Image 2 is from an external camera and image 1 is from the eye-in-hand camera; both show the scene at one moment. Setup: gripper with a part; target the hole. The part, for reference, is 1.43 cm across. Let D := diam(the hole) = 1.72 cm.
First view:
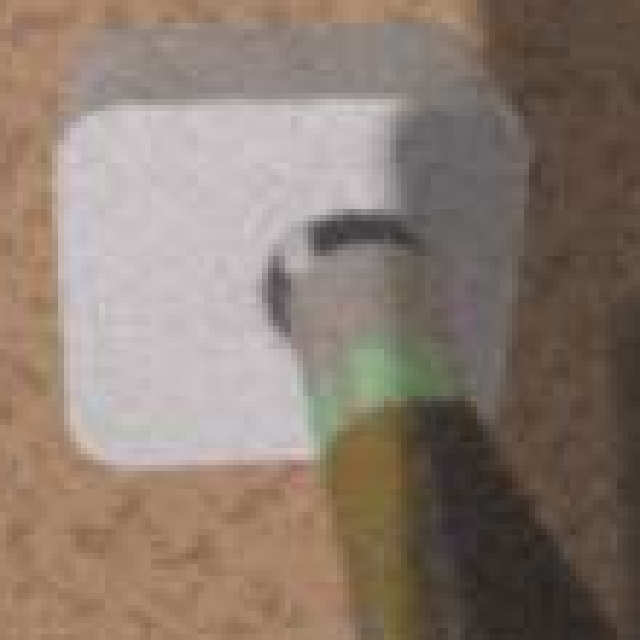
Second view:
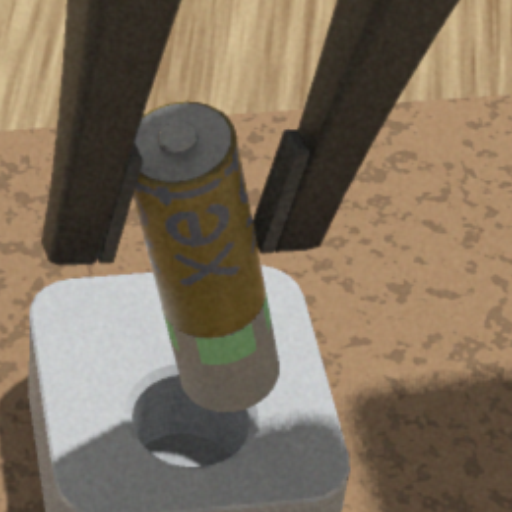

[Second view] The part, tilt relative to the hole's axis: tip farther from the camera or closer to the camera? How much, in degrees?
Farther, 6°
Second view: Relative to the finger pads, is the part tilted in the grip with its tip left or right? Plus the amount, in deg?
Right, 23°
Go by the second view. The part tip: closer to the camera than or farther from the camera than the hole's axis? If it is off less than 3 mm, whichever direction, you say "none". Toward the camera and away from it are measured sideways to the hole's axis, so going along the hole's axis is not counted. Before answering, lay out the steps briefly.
The second view: tip at (230, 372), hole at (191, 414)
The first view: tip at (362, 296), hole at (351, 293)
Let g be the gap along the axis, d the offset away from the second view's camera, and s the offset to the right in the second view
s ≈ 4.8 mm
In the second view it looks 6.7 mm out along the axis: 0.63 g + 0.78 d - 0.01 s = 6.7
In the first view it looks 0.5 mm out along the axis: 0.57 g - 0.43 d - 0.7 s = 0.5
Solving: g = 8.3 mm, d = 2.0 mm
So: none
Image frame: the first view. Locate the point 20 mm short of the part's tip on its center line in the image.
(410, 472)
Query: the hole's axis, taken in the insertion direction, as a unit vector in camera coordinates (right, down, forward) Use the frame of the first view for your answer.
[-0.12, -0.43, 0.89]
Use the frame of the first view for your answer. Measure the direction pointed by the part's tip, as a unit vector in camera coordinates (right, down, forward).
[-0.15, -0.62, 0.77]
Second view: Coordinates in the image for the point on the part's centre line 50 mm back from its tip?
(178, 141)
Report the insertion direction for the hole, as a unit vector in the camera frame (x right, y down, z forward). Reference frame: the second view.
[-0.02, 0.70, 0.71]
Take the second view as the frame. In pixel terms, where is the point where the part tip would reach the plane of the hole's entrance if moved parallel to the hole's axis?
(225, 408)
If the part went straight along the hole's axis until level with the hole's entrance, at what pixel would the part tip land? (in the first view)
(348, 249)
